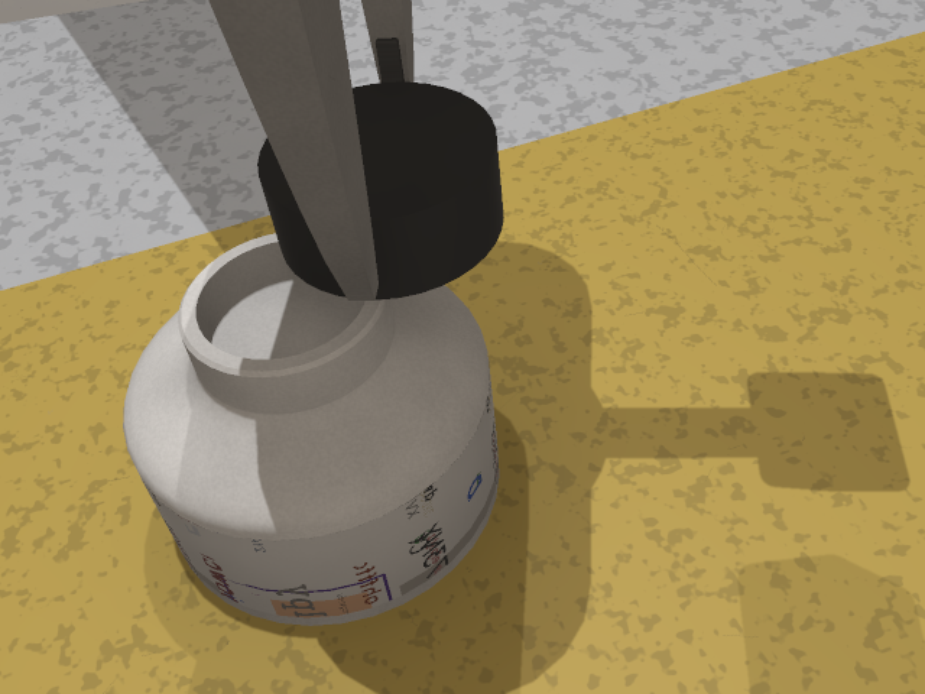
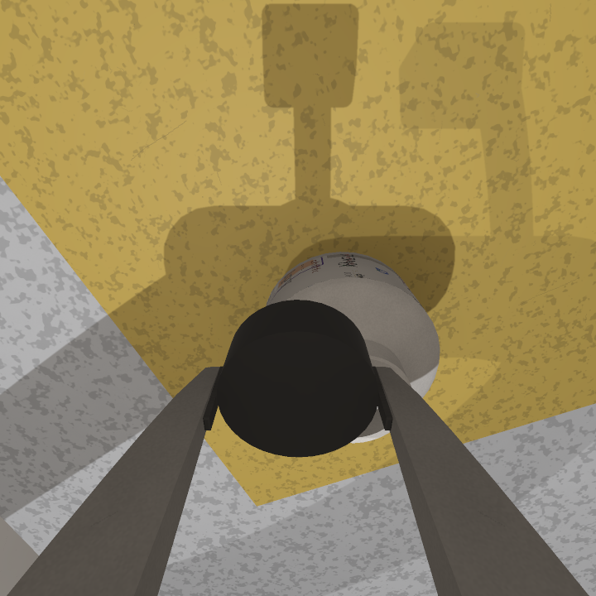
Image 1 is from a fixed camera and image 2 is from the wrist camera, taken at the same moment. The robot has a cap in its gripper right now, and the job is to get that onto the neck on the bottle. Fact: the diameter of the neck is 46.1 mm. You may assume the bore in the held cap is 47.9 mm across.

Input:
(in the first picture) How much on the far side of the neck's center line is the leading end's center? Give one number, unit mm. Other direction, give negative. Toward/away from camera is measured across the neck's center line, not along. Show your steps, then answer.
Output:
The first picture: leading end at (391,223), neck at (282,296)
The second picture: leading end at (298,361), neck at (356,403)
Let g be the gap along the axis, d the offset away from the first picture's camera, and s the offset to the right in the first picture
s ≈ 27.6 mm
In the first picture it looks 9.0 mm out along the axis: 0.75 g + 0.66 d - 0.05 s = 9.0
In the second picture it looks -17.9 mm across the axis (right is positive): -1.0 d - 0.09 s = -17.9
Solving: g = 0.3 mm, d = 15.4 mm
Answer: 15.4
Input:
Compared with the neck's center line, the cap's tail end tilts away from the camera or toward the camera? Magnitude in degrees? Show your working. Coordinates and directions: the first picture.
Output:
Leading end at (391,223)
20 mm back along its center line: (378,151)
If it were straight, that would be at (378,152)
The difference has a component of 0.8 px away from the camera
At about 2.69 px/mm, that's 0.8 / 2.69 = 0.3 mm
Its tail end leans asin(0.3 / 20) = 1° that way, so its leading end points toward the camera
Answer: Away, 1°
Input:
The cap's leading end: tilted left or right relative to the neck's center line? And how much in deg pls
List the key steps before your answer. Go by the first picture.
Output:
Leading end at (391,223)
20 mm back along its center line: (378,151)
If it were straight, that would be at (378,152)
The difference has a component of 0.7 px left
At about 4.6 px/mm, that's 0.7 / 4.6 = 0.2 mm
Its tail end leans asin(0.2 / 20) = 1° that way, so its leading end points right
Answer: Right, 1°
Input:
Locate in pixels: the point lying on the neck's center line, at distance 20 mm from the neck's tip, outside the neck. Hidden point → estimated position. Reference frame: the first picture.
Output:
(260,224)
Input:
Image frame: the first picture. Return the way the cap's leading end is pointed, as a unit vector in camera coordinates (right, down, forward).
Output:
[0.09, 0.69, 0.72]
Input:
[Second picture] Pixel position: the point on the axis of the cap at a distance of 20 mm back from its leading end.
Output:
(297,397)
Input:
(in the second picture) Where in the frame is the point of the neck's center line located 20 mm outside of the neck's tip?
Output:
(364,443)
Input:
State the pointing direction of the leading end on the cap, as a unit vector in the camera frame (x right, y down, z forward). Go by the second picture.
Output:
[0.01, -0.43, 0.90]
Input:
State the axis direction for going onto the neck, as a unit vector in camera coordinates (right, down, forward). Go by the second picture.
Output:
[0.00, -0.42, 0.91]
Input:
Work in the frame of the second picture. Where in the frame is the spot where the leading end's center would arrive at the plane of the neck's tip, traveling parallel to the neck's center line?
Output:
(298,360)
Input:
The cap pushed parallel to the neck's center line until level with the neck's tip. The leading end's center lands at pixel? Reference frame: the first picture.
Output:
(392,225)
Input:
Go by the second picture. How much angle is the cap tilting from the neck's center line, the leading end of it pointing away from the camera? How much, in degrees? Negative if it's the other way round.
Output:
-1
